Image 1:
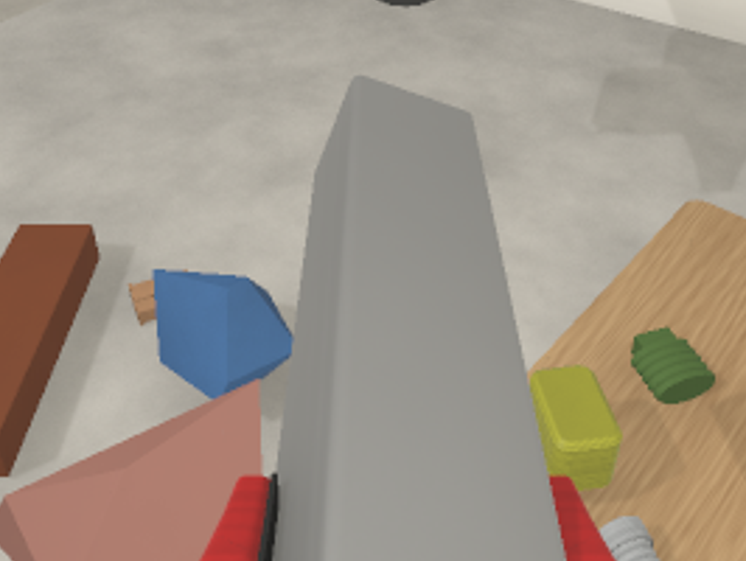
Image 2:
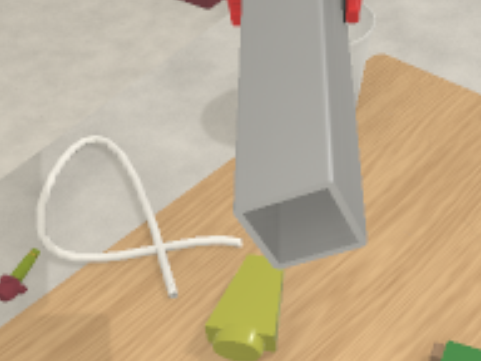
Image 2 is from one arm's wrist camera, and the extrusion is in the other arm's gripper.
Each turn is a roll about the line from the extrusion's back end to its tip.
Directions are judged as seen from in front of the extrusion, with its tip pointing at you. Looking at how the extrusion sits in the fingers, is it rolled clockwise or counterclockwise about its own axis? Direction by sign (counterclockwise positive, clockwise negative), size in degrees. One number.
20.9

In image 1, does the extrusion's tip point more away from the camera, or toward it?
Away

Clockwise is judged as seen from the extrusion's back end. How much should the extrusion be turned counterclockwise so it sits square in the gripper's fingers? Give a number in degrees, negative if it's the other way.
20.9

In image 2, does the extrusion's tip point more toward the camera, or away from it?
Toward

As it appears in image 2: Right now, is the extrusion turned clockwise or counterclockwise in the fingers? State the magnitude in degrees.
20.9° counterclockwise
